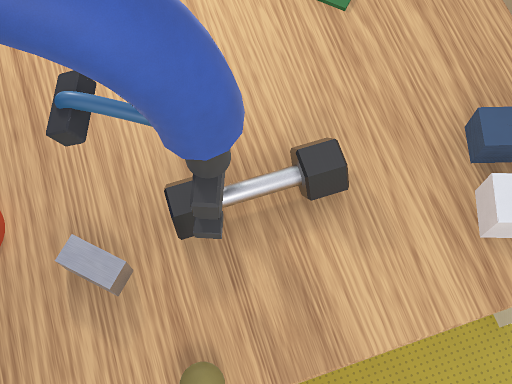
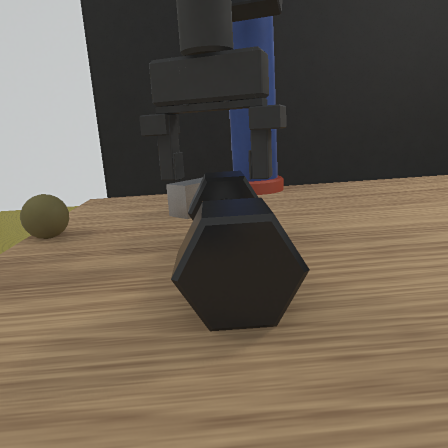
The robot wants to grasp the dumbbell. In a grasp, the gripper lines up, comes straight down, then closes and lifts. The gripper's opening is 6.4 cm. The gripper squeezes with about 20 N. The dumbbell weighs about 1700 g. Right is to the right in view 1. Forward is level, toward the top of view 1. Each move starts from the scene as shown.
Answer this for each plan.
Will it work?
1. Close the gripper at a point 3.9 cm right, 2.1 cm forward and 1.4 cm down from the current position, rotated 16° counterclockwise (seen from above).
No.
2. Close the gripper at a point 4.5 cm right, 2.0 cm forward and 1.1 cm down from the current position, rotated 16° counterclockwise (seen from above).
No.
